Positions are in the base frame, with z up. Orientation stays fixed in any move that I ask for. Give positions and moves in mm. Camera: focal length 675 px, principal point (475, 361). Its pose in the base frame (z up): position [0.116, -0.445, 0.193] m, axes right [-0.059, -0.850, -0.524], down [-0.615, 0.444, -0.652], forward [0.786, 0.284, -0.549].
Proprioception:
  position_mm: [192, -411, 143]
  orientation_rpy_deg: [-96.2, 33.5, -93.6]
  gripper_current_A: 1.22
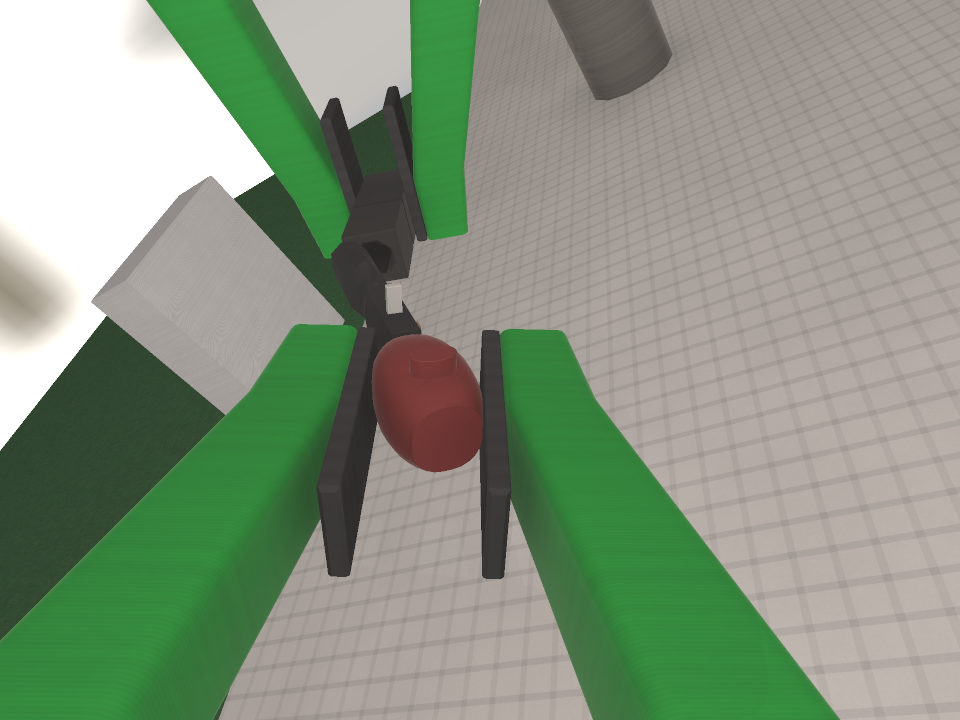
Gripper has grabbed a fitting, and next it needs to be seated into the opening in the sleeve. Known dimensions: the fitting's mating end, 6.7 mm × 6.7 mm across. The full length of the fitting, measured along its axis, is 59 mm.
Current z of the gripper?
143 mm
